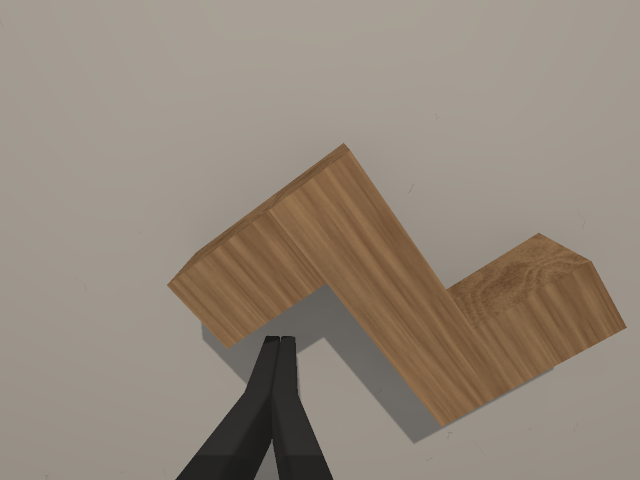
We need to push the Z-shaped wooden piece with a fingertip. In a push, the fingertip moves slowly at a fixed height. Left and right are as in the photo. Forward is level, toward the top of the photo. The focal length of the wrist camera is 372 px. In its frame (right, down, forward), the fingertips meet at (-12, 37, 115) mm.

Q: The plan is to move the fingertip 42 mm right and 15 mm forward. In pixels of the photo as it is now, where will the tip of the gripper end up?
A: (420, 318)

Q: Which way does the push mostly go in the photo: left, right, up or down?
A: right

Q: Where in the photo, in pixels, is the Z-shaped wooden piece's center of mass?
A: (393, 287)

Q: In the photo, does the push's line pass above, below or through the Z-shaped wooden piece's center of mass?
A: Below it

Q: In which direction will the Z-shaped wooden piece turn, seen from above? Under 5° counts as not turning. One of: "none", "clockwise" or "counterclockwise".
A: counterclockwise

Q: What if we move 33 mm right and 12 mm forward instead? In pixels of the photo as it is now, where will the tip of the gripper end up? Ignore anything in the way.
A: (390, 326)

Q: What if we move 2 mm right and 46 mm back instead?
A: (291, 470)

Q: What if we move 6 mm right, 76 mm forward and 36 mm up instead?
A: (279, 85)
